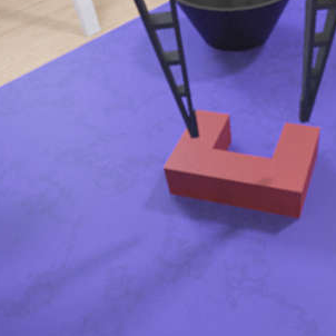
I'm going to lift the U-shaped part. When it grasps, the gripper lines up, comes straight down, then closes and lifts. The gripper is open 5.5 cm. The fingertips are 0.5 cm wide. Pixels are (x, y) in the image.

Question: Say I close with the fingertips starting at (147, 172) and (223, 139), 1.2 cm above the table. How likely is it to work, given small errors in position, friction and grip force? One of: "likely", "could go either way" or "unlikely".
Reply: could go either way
